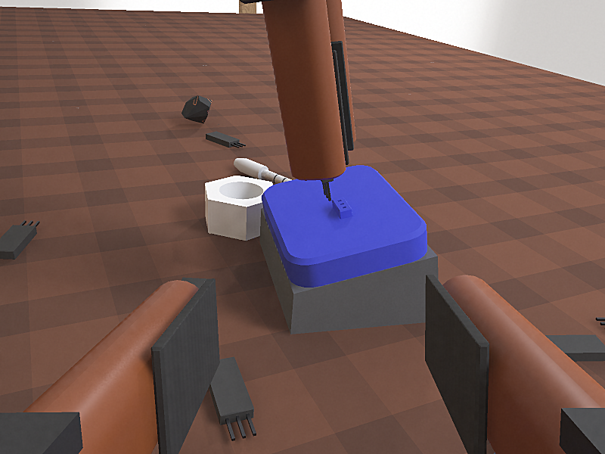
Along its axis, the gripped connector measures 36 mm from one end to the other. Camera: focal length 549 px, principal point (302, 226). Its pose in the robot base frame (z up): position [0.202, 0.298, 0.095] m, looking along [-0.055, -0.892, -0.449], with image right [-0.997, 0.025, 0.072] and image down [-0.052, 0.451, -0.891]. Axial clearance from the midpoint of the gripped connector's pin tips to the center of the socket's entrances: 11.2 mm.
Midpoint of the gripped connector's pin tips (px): (327, 197)
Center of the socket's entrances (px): (341, 203)
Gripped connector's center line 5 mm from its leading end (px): (325, 186)
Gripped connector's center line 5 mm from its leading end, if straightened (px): (326, 186)
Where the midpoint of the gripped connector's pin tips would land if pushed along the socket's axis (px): (330, 221)
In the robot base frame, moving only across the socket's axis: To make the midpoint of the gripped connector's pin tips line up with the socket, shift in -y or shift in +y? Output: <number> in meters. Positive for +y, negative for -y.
-0.0141
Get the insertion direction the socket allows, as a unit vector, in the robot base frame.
[-0.22, -0.05, -0.97]
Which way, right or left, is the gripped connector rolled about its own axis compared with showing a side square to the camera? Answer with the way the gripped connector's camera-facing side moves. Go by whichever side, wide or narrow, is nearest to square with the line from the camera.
Right
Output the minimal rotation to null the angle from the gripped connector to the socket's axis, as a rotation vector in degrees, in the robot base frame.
[-3, -1, 1]
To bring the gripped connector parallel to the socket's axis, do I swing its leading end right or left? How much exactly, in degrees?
Left, 1 degree
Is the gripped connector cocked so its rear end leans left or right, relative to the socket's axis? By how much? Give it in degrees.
Left, 1 degree
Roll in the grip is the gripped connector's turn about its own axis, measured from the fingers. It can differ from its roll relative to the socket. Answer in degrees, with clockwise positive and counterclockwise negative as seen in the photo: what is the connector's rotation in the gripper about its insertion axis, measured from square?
-26°
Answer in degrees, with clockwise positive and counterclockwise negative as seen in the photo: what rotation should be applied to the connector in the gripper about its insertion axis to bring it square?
+26°
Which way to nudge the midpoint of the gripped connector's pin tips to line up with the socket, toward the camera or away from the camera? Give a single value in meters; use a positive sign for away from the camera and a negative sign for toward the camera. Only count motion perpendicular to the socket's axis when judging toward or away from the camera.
0.0142
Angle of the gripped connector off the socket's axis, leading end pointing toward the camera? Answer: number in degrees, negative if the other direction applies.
3
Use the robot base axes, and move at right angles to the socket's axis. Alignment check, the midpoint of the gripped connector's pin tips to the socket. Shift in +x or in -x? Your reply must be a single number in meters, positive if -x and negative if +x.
0.0055
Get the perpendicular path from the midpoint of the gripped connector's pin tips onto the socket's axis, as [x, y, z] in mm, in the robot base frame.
[-5.5, -14.1, 1.9]
